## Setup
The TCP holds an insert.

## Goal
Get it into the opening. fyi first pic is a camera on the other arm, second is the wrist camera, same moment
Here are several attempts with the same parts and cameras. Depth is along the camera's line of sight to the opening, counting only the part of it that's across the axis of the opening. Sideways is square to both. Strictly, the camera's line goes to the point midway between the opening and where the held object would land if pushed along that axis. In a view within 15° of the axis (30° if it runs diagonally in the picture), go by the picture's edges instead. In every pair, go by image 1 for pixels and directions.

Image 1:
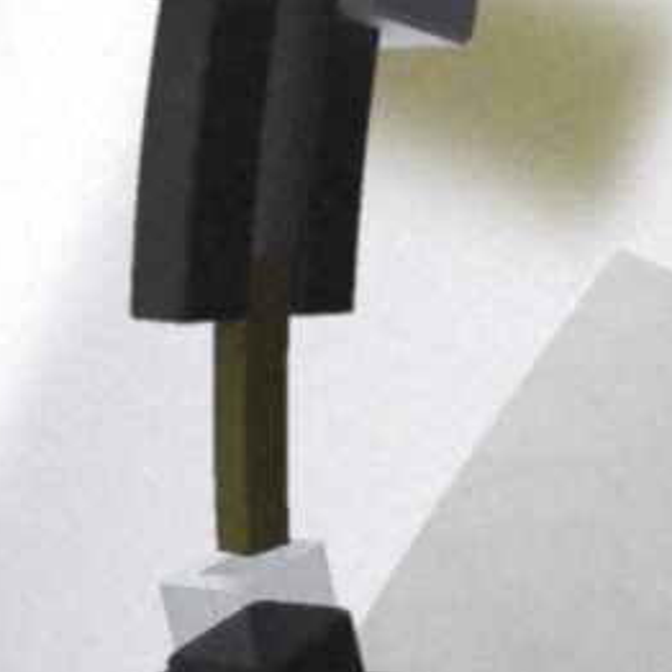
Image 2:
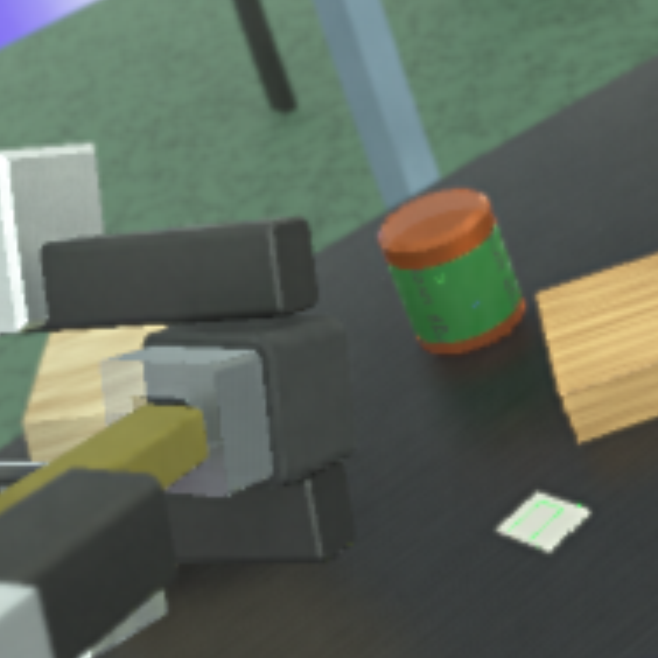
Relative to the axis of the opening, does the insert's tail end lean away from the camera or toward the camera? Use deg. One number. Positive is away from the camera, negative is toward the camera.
+1
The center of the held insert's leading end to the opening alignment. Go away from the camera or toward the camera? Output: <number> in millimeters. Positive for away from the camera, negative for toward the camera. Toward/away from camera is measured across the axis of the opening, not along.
-1.5
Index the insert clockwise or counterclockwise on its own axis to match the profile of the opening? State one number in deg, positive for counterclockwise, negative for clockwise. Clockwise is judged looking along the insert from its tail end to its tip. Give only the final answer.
+2
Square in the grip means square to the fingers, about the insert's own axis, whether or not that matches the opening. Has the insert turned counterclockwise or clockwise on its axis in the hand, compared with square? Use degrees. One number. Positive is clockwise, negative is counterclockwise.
0
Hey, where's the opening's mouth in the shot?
[241, 561]

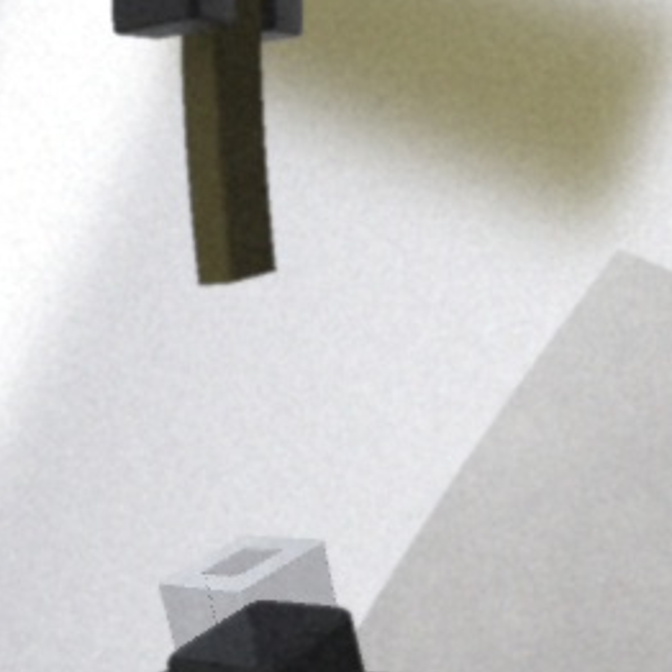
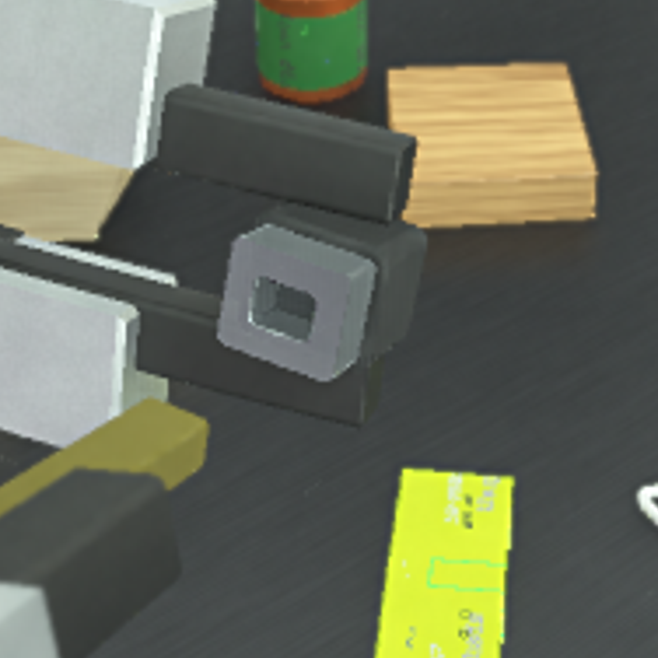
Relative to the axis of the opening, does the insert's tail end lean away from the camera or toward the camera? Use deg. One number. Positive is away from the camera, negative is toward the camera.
-2
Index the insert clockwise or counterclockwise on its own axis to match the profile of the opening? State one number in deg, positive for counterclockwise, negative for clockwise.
0
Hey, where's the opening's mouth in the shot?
[241, 561]

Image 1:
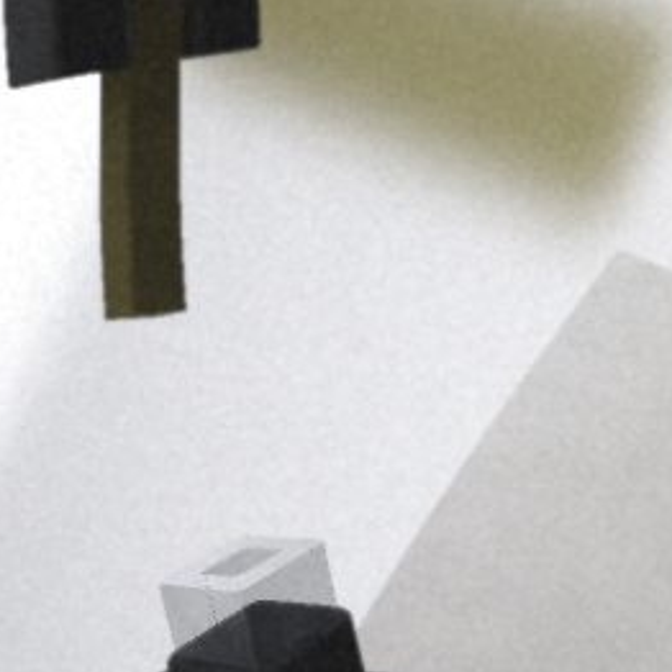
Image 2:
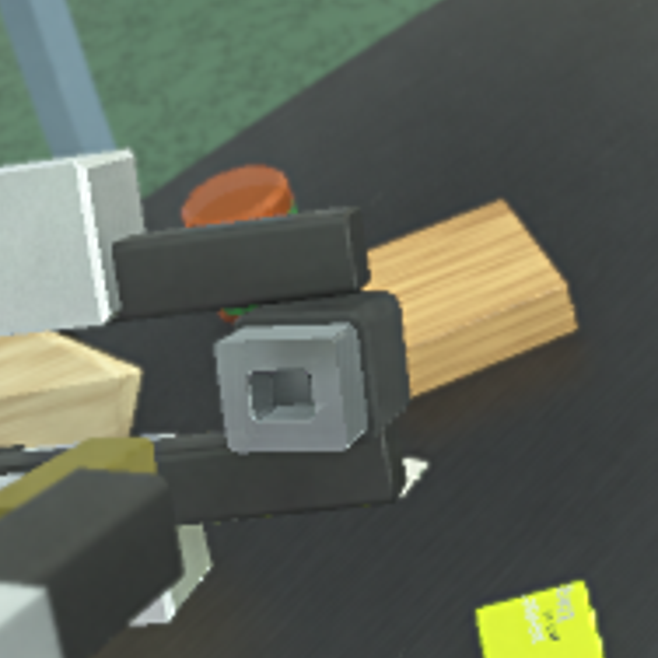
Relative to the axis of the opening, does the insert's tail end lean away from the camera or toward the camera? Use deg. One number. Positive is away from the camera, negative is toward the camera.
+9
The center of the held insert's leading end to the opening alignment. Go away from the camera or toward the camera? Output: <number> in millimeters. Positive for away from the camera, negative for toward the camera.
+5.7
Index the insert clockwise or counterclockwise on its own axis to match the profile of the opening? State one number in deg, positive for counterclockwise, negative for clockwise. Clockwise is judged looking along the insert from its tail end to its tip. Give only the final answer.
+1
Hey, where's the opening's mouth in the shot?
[241, 561]

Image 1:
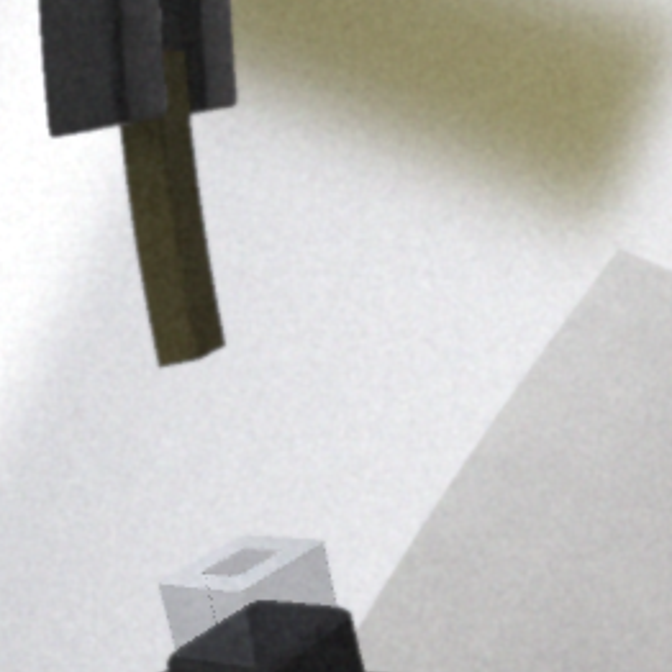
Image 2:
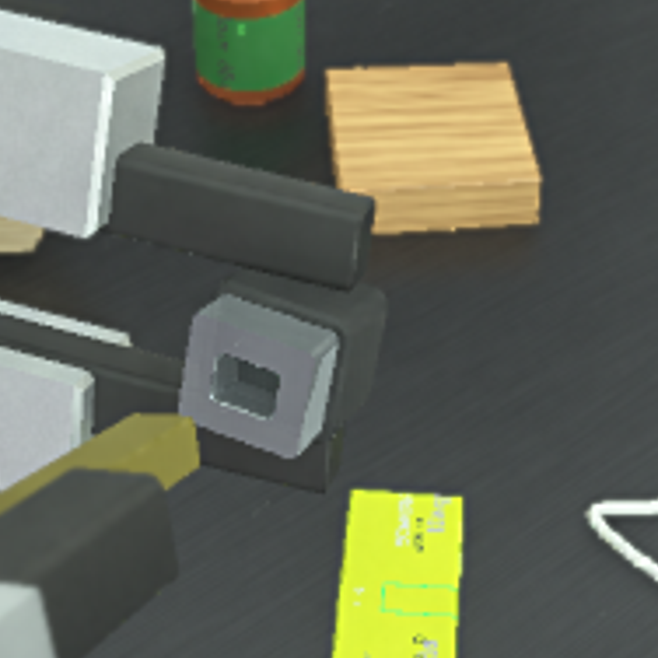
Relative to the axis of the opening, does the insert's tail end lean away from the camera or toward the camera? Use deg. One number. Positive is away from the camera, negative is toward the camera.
0
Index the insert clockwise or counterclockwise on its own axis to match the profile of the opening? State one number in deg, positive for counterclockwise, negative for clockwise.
-19
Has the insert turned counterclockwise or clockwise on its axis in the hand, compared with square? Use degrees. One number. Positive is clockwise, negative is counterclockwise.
0
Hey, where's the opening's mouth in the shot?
[241, 561]

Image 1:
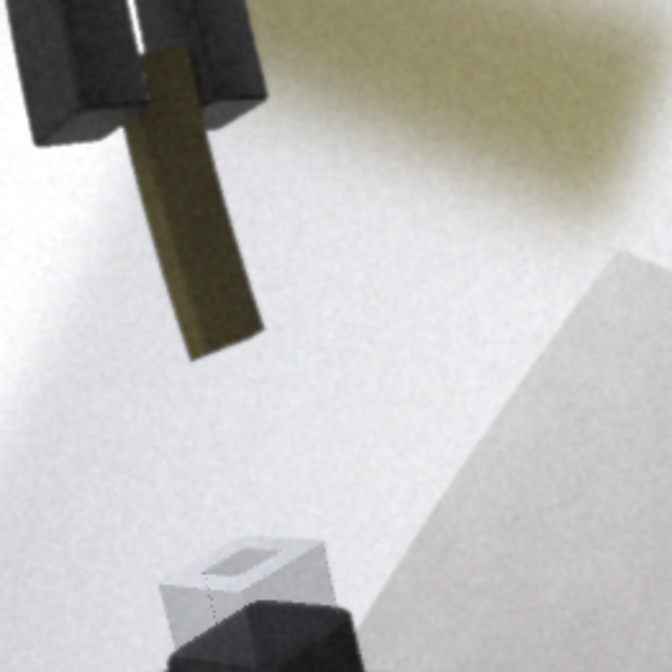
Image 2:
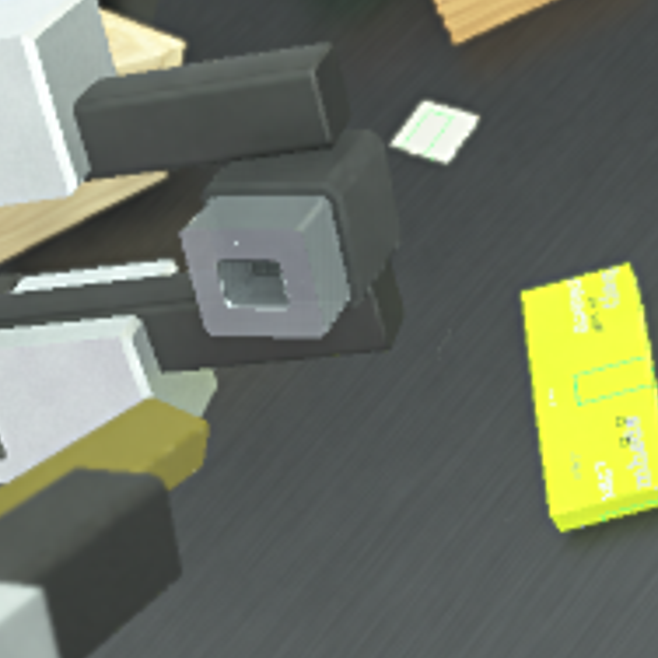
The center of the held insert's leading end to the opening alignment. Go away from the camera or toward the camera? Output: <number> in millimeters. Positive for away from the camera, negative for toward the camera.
+3.0
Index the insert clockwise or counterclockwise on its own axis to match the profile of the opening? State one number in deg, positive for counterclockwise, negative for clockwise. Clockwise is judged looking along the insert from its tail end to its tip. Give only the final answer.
+20
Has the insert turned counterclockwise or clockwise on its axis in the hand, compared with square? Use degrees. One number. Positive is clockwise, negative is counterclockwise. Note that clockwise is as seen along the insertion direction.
+20
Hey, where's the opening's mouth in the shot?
[241, 561]

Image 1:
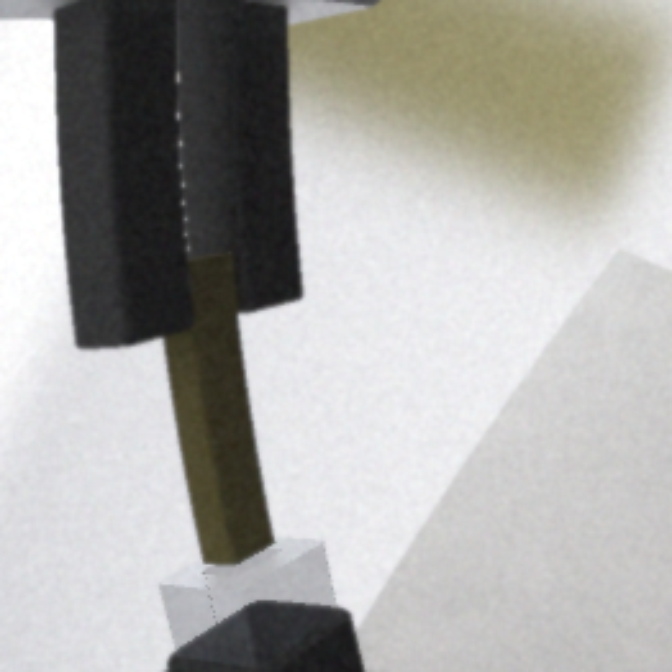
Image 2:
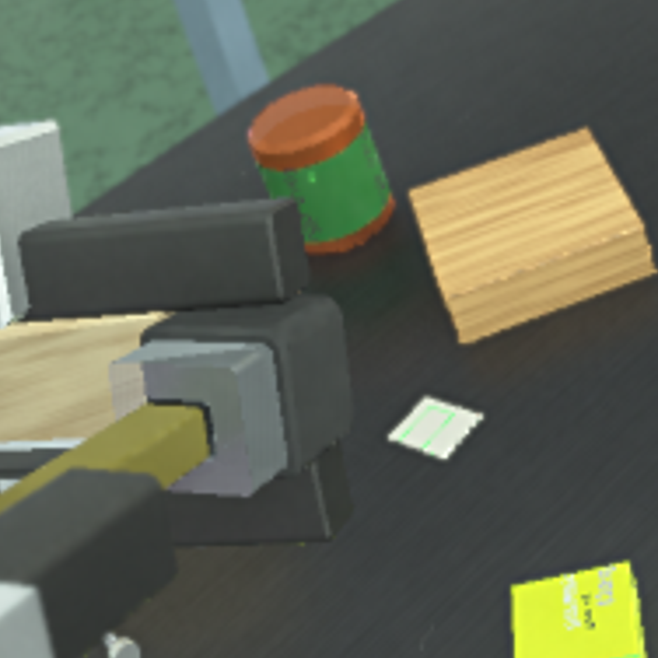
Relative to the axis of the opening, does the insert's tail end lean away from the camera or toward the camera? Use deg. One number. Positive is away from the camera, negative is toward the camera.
0
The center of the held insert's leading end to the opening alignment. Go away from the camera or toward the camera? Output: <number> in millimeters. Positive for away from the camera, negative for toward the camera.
0.0
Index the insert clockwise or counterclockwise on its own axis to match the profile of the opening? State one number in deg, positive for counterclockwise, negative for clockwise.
0
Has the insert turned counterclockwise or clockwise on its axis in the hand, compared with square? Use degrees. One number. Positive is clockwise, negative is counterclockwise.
0
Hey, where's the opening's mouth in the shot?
[241, 561]
